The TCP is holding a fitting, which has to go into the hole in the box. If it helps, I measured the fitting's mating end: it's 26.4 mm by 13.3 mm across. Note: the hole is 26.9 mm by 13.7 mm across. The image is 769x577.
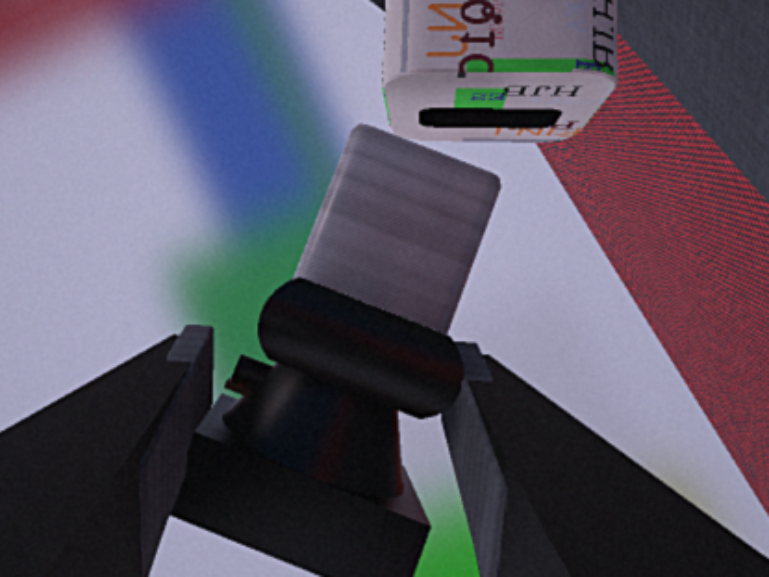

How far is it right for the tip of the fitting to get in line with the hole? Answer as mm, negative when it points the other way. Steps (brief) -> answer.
Tip at (424,155), hole at (487,118)
Gap along the axis ≈ 12.0 mm
Pushed straight in, it lands at (427,88)
Its miss has a component of 61.0 px left
Scale that way ≈ 5.5 px/mm
Offset = 61.0 / 5.5 = 11.1 mm
So: +11.1

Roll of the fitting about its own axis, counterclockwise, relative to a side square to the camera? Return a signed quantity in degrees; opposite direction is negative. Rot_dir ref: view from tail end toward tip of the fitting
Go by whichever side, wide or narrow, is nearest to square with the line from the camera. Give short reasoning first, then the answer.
Across its tip, its midline runs from (356,128) to (493,182)
Square to the camera, that would run from (356,130) to (495,180)
So it's rolled about 6° clockwise
So: -6

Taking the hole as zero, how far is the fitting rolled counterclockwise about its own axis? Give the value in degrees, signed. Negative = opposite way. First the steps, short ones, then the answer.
Across its tip, its midline runs from (356,128) to (493,182)
Matched to the hole, that would run from (356,131) to (496,179)
So it's rolled about 11° clockwise
So: -11

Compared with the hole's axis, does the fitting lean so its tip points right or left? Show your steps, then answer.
Tip at (424,155)
50 mm back along its center line: (318,436)
If it were straight, that would be at (414,462)
The difference has a component of 97.5 px left
At about 6.18 px/mm, that's 97.5 / 6.18 = 15.8 mm
Its tail end leans asin(15.8 / 50) = 18° that way, so its tip points right
So: Right

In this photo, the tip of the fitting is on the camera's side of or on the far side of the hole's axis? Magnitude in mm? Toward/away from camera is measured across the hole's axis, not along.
18.3 mm to the camera's side

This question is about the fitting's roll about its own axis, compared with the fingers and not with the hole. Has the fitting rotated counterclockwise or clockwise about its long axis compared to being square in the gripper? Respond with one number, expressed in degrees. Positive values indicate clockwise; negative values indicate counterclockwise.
+2
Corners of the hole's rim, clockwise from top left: (418,107), (565,108), (552,129), (419,127)
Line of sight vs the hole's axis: 73°
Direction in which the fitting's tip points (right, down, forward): [0.36, -0.93, 0.09]
